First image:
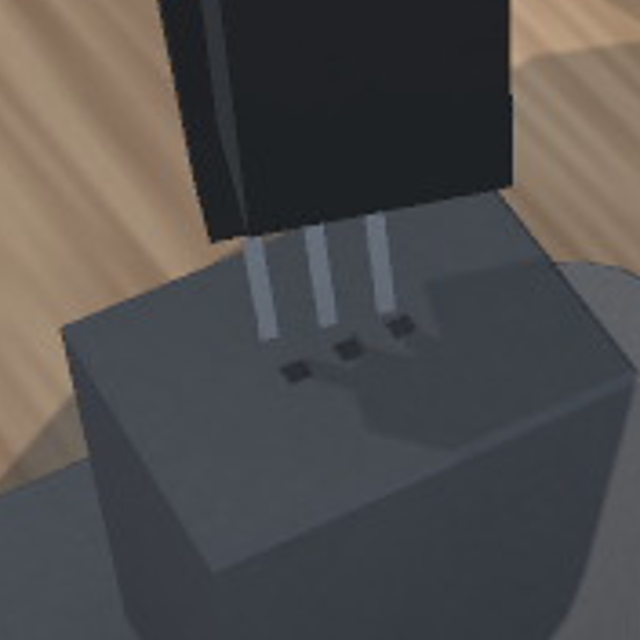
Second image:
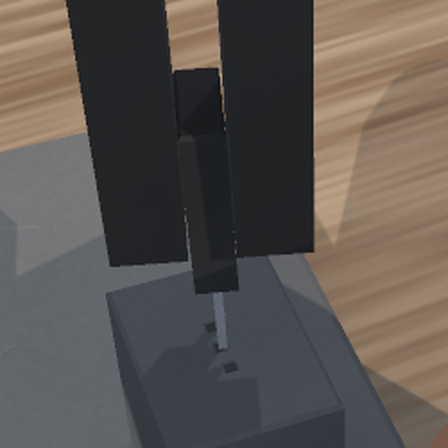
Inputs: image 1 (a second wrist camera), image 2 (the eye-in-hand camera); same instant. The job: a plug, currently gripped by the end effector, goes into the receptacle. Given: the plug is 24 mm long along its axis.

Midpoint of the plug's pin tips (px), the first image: (326, 318)
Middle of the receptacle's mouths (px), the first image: (349, 346)
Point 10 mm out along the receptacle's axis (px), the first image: (332, 184)
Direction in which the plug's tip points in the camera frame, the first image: [0.02, 0.59, 0.80]
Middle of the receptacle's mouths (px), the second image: (221, 346)
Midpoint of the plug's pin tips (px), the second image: (221, 324)
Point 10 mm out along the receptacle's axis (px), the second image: (213, 264)
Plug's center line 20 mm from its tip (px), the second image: (202, 139)
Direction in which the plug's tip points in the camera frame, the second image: [0.00, 0.64, 0.77]
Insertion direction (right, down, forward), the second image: [-0.01, 0.62, 0.78]
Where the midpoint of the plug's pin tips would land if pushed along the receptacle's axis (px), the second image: (222, 339)
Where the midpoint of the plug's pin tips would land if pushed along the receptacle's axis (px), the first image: (330, 347)
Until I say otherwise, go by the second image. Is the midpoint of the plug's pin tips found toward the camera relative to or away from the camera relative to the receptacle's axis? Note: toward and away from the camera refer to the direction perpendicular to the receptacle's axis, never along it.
Away
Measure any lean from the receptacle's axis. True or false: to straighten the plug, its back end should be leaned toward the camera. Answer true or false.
true
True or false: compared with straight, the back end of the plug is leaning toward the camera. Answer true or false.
false
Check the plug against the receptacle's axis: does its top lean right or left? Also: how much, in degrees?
Left, 1°
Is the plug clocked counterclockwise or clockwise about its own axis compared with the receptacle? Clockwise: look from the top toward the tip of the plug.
Clockwise
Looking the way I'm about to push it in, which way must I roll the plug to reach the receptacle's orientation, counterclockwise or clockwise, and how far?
Counterclockwise, 15°.
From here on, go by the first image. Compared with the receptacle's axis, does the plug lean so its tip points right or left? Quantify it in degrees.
Right, 1°
